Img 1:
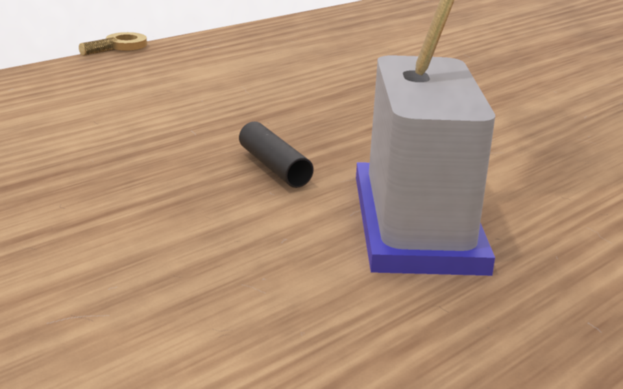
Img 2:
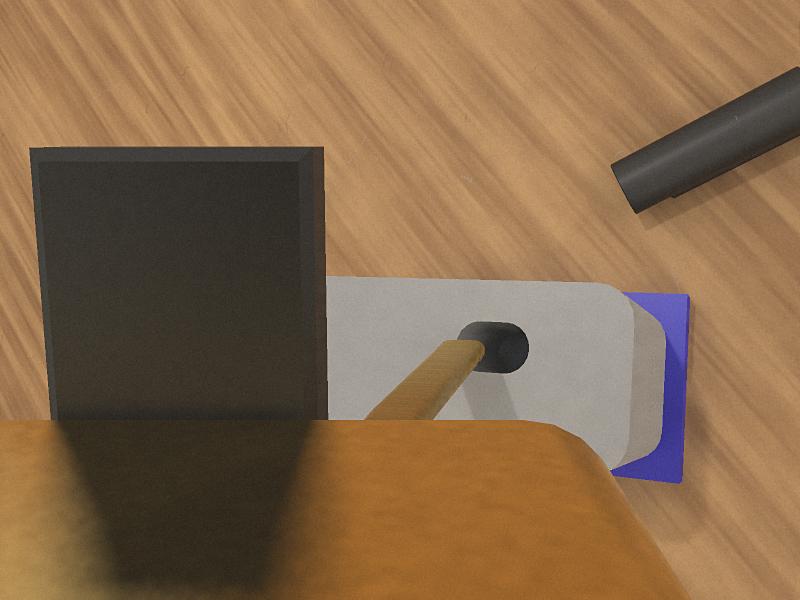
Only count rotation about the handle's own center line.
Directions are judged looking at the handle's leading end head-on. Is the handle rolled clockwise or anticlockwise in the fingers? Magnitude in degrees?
Clockwise, 3°
